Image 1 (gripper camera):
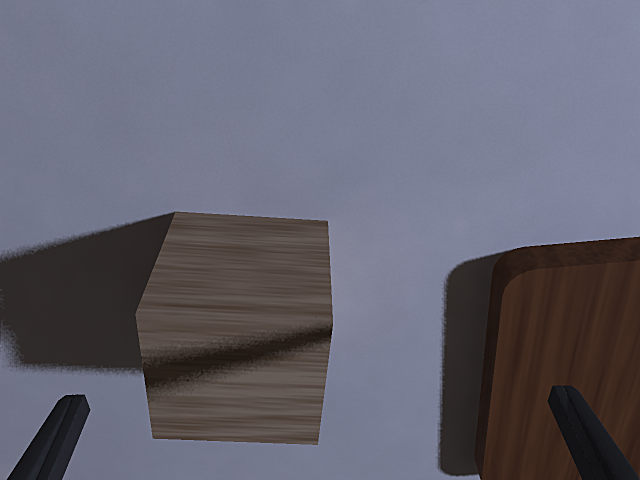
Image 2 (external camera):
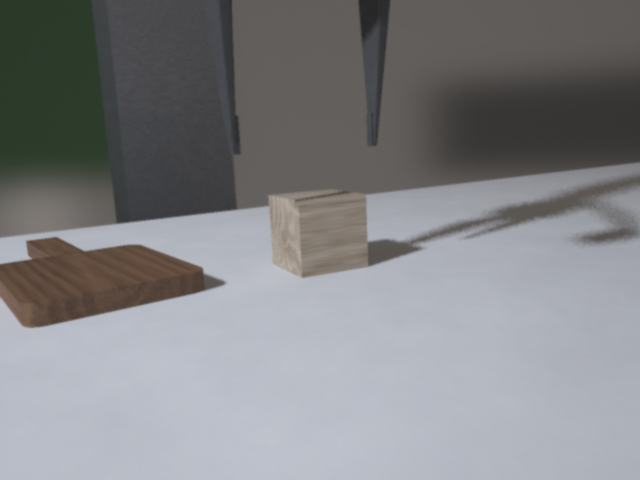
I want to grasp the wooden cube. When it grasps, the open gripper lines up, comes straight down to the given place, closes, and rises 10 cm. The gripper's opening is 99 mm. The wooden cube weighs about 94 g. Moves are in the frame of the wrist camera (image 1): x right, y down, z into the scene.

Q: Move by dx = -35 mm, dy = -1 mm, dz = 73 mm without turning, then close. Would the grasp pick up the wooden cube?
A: Yes.

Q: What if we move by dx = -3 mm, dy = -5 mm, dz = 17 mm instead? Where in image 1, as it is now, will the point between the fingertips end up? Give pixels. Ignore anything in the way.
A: (307, 354)

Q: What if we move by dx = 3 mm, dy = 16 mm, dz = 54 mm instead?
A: (329, 397)

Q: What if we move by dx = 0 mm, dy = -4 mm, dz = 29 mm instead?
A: (317, 351)

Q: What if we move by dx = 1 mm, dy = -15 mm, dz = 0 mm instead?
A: (322, 327)
